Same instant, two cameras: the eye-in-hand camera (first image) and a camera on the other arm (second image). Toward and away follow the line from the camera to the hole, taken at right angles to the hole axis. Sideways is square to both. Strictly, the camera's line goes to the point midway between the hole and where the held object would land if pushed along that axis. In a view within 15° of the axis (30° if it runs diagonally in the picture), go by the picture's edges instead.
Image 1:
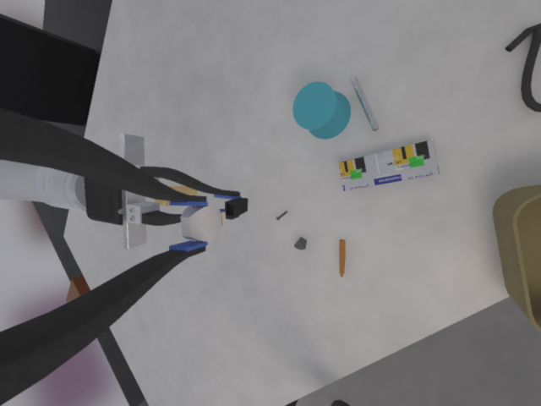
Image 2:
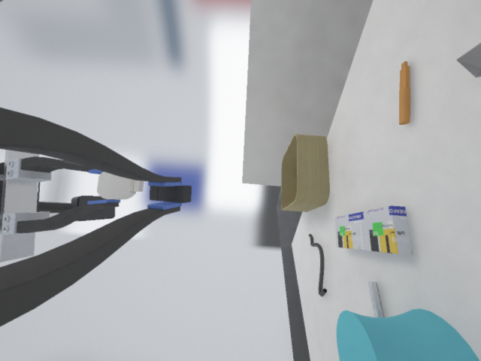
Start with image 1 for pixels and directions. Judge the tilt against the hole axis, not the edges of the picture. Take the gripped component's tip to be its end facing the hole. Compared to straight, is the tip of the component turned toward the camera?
Yes

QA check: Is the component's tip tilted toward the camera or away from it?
The tip is tilted 14° toward the camera.

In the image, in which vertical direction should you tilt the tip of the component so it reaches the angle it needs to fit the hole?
Up

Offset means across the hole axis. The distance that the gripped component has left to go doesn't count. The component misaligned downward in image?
Yes

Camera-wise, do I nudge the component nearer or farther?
nearer

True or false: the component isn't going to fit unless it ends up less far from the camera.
True

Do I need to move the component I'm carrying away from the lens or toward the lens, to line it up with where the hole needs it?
I need to move it toward the lens.
